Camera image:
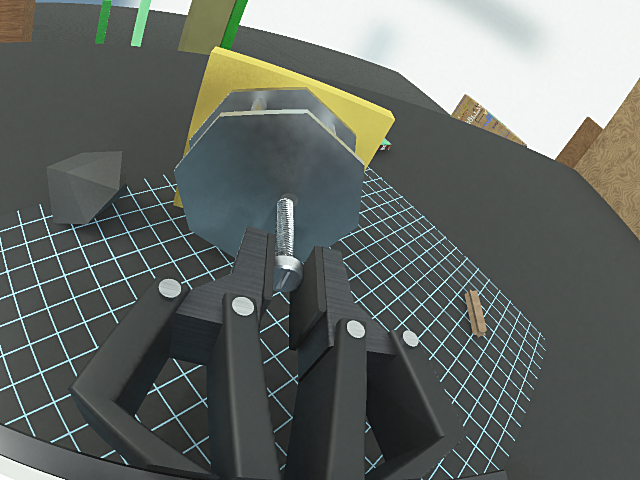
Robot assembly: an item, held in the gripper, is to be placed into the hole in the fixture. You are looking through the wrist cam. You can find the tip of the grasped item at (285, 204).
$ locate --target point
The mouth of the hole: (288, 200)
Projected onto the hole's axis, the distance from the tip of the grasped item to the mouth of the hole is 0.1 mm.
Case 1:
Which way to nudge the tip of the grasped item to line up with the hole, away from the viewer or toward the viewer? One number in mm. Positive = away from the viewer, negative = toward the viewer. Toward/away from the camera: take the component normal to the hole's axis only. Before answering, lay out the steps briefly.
Tip at (285, 204), hole at (288, 200)
Gap along the axis ≈ 0.1 mm
Pushed straight in, it lands at (285, 204)
Its miss has a component of 4.0 px away from the viewer
Scale that way ≈ 2.33 px/mm
Offset = 4.0 / 2.33 = 1.7 mm
Answer: -1.7
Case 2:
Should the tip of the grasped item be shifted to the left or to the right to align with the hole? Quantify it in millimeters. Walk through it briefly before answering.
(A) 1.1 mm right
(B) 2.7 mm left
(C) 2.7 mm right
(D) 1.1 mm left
Tip at (285, 204), hole at (288, 200)
Gap along the axis ≈ 0.1 mm
Pushed straight in, it lands at (285, 204)
Its miss has a component of 3.3 px to the left
Scale that way ≈ 2.94 px/mm
Offset = 3.3 / 2.94 = 1.1 mm
Answer: A
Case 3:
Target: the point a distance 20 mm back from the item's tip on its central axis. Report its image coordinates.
(283, 245)
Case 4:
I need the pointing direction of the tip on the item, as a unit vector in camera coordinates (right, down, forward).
[-0.05, -0.69, 0.72]
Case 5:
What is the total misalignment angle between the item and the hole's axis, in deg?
0
